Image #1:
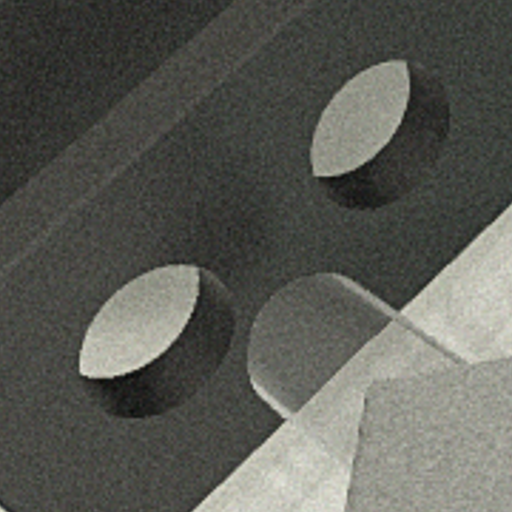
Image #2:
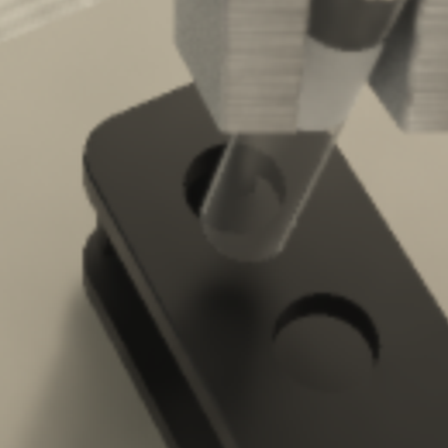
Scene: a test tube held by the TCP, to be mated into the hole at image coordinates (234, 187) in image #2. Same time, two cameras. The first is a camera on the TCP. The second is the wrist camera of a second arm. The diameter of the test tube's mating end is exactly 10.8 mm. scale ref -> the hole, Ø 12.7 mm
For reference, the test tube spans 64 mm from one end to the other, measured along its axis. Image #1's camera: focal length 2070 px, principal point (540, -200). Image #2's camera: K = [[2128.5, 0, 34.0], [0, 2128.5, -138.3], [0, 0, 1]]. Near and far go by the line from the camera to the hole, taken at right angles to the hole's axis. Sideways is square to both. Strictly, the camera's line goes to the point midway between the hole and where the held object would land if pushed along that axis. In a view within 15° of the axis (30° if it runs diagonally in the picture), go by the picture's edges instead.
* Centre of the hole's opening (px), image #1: (159, 342)
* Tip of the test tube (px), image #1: (306, 338)
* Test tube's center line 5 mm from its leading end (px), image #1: (338, 362)
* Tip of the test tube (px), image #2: (243, 225)
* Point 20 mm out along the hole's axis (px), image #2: (244, 105)
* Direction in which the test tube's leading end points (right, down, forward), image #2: [-0.14, 0.60, 0.78]
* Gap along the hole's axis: 6.9 mm
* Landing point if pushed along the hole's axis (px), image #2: (239, 252)
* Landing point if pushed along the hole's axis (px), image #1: (262, 294)
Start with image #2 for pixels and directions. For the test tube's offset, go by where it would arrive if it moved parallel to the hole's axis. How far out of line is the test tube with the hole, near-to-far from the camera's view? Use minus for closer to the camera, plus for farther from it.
-8.7 mm
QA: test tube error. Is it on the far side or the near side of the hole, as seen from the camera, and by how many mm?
Near side, 8.7 mm
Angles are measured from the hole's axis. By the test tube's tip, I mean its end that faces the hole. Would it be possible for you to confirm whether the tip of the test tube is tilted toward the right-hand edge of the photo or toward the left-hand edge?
It is tilted toward the left-hand edge.
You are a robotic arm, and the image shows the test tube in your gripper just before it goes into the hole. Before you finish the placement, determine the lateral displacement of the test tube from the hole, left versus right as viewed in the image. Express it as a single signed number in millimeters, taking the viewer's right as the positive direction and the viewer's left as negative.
+1.7 mm
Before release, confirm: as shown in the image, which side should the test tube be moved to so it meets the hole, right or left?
Left
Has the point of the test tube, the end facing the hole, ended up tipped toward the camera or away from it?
Toward the camera
